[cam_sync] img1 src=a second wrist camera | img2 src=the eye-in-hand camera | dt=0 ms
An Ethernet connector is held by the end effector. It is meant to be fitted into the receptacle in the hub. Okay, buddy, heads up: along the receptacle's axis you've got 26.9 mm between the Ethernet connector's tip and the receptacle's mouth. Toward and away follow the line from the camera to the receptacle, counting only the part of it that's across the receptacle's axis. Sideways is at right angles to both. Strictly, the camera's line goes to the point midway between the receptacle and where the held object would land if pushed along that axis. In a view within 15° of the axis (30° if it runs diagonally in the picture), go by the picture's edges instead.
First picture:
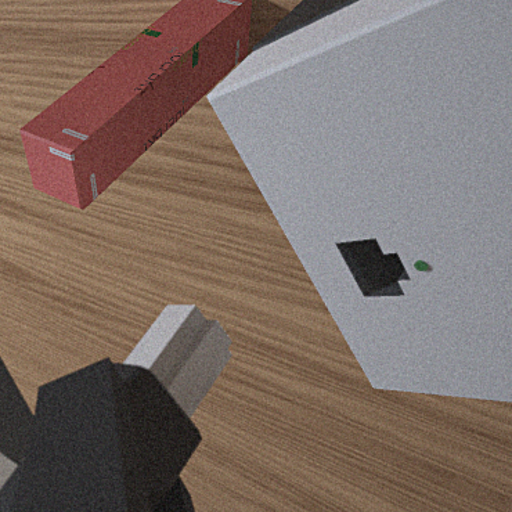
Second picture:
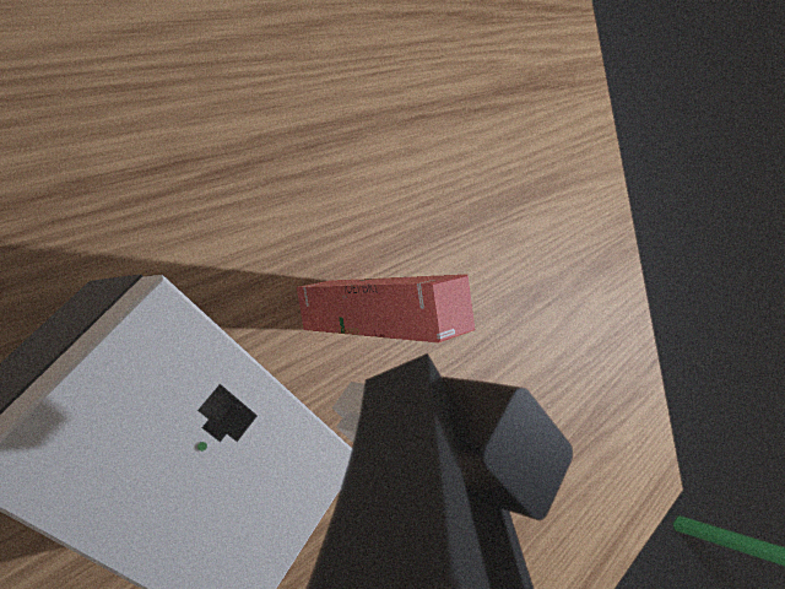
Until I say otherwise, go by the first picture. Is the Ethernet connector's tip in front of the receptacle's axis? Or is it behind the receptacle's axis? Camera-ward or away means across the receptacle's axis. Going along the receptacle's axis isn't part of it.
Behind

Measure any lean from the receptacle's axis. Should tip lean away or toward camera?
away

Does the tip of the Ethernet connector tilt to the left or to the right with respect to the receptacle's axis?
Left

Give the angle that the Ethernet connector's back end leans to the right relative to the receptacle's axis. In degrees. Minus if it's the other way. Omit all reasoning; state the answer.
3
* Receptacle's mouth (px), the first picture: (369, 269)
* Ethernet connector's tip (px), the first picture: (200, 329)
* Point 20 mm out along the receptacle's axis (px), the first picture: (316, 349)
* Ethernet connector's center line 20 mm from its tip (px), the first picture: (133, 423)
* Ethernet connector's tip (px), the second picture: (358, 411)
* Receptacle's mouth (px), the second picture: (228, 413)
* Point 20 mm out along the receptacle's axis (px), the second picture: (268, 430)
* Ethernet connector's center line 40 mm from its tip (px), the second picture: (510, 449)
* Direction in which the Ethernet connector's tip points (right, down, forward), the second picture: [-0.60, 0.04, 0.80]
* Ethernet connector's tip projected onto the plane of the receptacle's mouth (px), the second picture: (294, 393)
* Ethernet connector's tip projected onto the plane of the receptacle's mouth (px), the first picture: (278, 230)

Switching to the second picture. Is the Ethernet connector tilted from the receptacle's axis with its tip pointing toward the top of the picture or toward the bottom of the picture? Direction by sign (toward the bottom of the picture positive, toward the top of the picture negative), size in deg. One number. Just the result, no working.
1

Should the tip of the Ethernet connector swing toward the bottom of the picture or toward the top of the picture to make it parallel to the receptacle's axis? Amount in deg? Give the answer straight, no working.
Up, 1 deg
